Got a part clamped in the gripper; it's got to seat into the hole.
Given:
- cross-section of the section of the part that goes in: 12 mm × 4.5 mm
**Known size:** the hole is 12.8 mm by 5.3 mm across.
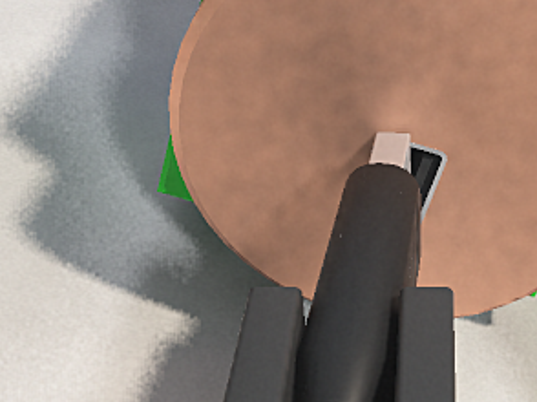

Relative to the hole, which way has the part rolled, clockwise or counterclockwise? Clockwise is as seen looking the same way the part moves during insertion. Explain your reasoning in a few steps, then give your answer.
Across its tip, its midline runs from (377, 170) to (410, 171)
Matched to the hole, that would run from (378, 165) to (410, 176)
So it's rolled about 19° counterclockwise
Answer: counterclockwise

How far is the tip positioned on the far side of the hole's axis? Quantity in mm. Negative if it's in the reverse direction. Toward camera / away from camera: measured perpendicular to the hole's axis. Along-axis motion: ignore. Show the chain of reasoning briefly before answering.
Tip at (394, 170), hole at (410, 188)
Gap along the axis ≈ 0.4 mm
Pushed straight in, it lands at (394, 169)
Its miss has a component of 17.4 px toward the camera
Scale that way ≈ 6.19 px/mm
Offset = 17.4 / 6.19 = 2.8 mm
Answer: -2.8

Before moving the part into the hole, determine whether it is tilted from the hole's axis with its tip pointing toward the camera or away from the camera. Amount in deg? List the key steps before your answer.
If it were straight, the part would be seen about 32° from end-on
It's seen about 32° from end-on
Its back end leans 32 - 32 = 0°
Answer: 0°

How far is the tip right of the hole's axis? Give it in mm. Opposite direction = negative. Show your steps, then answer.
Tip at (394, 170), hole at (410, 188)
Gap along the axis ≈ 0.4 mm
Pushed straight in, it lands at (394, 169)
Its miss has a component of 17.4 px left
Scale that way ≈ 7.36 px/mm
Offset = 17.4 / 7.36 = 2.4 mm
Answer: -2.4

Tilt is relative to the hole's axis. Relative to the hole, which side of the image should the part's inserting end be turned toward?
Left

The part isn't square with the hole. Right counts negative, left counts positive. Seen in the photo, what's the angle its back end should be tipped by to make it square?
-3°

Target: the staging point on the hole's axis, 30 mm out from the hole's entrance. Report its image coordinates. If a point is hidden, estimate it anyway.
(399, 334)

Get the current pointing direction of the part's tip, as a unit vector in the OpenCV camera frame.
[0.07, -0.52, 0.85]
